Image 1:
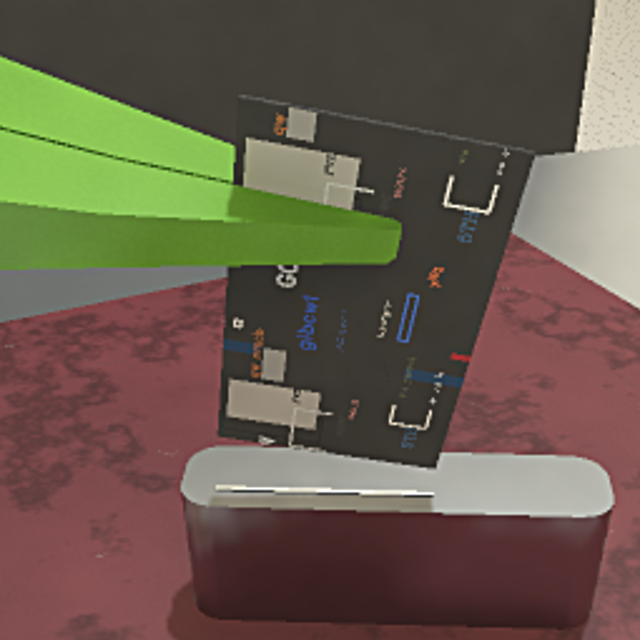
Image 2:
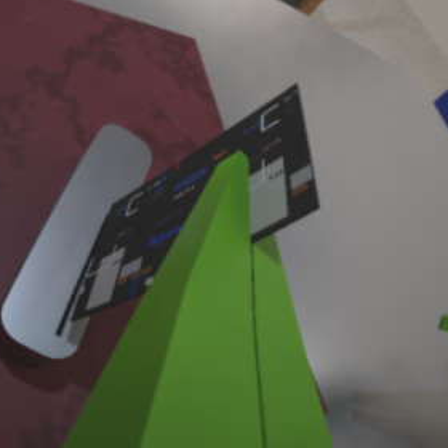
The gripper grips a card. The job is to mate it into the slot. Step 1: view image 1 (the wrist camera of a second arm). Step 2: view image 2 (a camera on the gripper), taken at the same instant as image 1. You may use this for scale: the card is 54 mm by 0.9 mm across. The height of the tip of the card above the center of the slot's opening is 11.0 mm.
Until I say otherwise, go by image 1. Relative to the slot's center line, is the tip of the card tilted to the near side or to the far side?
far side

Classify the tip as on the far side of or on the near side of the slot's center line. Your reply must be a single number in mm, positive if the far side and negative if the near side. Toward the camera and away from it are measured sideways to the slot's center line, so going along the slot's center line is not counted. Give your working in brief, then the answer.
Image 1: tip at (327, 452), slot at (324, 491)
Image 2: tip at (93, 257), slot at (85, 270)
Let g be the gap along the axis, d the offset away from image 1's camera, and s the offset to the right in image 1
s ≈ 1.0 mm
In image 1 it looks 9.6 mm out along the axis: 0.82 g + 0.57 d = 9.6
In image 2 it looks -1.4 mm across the axis (down is positive): -0.91 d - 0.41 s = -1.4
Solving: g = 11.0 mm, d = 1.1 mm
=> 1.1

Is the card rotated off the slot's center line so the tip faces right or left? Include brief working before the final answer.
Tip at (327, 452)
50 mm back along its center line: (359, 287)
If it were straight, that would be at (325, 253)
The difference has a component of 32.6 px right
At about 4.76 px/mm, that's 32.6 / 4.76 = 6.8 mm
Its rear end leans asin(6.8 / 50) = 8° that way, so its tip points left
=> left
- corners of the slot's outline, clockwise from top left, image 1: (220, 487), (428, 493), (428, 496), (220, 490)
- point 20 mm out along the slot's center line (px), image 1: (323, 422)
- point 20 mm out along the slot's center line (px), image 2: (104, 252)
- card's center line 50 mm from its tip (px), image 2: (200, 197)
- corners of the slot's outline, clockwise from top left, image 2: (106, 216), (109, 217), (61, 333), (57, 331)
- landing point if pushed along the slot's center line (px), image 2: (83, 267)
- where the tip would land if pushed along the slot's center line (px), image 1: (328, 489)

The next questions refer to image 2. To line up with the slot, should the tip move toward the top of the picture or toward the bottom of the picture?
down

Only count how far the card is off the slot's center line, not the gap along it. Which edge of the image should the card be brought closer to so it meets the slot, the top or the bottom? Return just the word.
bottom

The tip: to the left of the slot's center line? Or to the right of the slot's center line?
left

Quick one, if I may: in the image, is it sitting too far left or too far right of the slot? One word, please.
left
